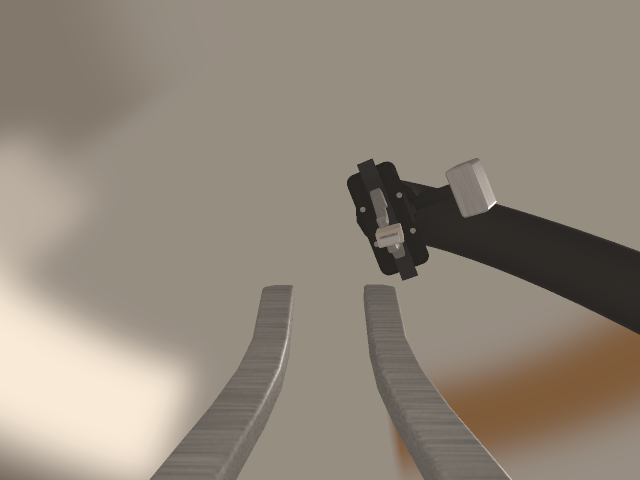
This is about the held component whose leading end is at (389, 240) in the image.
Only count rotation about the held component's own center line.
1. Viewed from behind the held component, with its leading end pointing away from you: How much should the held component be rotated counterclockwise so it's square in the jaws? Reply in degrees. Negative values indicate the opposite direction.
-6

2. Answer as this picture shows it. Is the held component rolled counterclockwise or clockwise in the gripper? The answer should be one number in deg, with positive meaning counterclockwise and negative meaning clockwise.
-6

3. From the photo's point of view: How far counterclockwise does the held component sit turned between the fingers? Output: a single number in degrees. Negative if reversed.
-6
